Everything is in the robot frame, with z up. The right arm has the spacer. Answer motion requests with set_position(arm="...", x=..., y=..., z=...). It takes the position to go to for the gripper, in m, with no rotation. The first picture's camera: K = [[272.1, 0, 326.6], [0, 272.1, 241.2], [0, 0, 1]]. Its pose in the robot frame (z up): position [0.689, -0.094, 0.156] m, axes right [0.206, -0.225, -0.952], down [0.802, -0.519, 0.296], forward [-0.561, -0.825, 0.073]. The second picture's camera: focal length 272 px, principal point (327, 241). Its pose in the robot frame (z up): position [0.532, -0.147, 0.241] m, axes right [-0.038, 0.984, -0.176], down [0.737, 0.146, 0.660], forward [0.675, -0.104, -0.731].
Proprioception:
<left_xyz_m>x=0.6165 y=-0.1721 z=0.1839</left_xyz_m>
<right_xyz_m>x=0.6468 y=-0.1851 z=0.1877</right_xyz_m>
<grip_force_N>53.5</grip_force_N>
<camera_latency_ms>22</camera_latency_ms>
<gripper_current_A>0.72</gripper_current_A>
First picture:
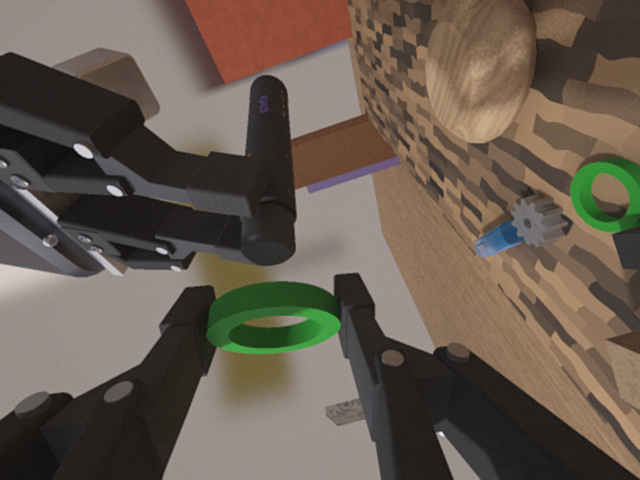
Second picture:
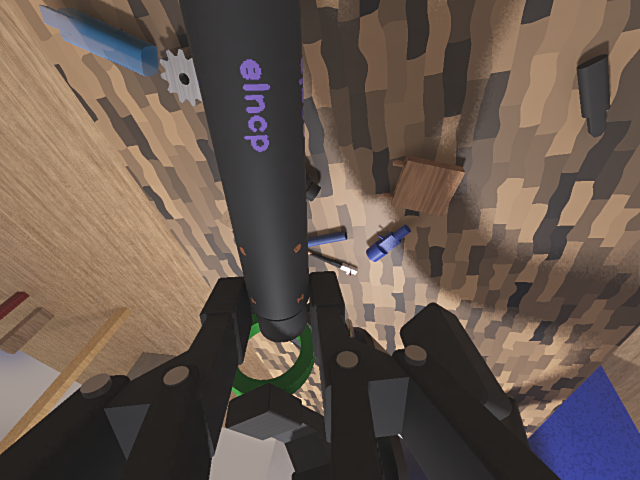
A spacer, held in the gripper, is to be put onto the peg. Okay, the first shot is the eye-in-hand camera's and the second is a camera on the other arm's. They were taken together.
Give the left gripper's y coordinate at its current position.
-0.1721
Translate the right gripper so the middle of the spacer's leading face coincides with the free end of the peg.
set_position(arm="right", x=0.6287, y=-0.1773, z=0.1854)
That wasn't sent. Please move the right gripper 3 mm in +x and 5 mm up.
set_position(arm="right", x=0.6498, y=-0.1851, z=0.1927)
